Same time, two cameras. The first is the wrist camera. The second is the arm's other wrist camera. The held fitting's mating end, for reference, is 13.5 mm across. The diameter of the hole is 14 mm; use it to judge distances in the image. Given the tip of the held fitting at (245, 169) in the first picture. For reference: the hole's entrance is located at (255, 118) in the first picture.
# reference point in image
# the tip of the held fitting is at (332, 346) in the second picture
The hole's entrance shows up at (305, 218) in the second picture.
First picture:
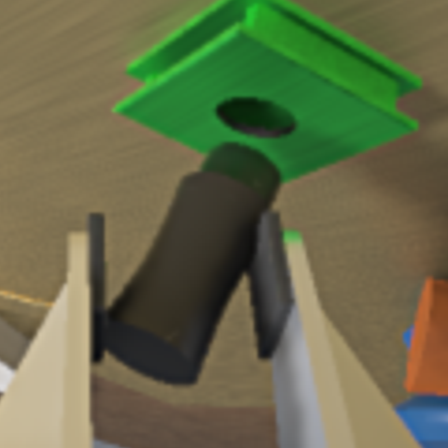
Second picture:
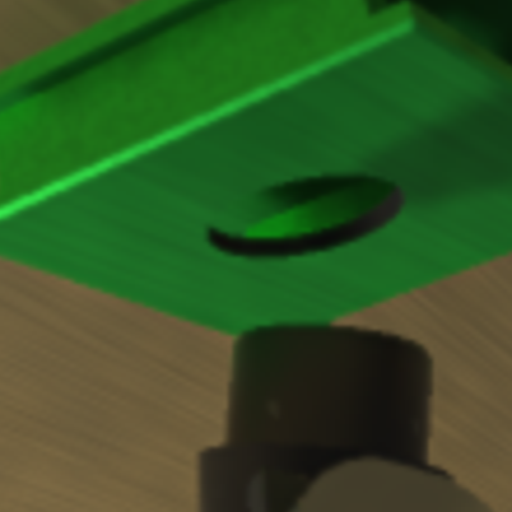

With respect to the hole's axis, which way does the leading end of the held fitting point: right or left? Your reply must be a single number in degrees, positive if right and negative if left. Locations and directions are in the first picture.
12.5

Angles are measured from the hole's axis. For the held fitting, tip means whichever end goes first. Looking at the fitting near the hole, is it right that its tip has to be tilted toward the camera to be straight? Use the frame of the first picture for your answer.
Yes

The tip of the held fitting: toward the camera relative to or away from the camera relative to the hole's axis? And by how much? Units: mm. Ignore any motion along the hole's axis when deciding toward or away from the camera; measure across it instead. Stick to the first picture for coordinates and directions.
0.0 mm

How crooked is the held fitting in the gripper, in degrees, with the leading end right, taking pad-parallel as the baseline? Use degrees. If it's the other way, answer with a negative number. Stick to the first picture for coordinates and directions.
29.2

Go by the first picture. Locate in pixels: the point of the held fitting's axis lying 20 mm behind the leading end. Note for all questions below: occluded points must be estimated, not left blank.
(194, 265)

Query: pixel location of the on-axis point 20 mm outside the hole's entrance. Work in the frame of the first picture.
(231, 227)

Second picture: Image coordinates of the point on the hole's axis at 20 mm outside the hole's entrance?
(363, 495)

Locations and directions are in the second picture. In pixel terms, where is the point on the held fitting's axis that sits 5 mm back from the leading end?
(327, 419)

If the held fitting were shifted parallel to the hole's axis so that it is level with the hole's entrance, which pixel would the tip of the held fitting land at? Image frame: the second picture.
(305, 217)

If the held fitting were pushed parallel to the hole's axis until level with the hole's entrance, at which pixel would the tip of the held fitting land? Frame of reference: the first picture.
(256, 118)

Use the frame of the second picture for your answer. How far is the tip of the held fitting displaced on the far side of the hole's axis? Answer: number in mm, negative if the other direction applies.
-0.1
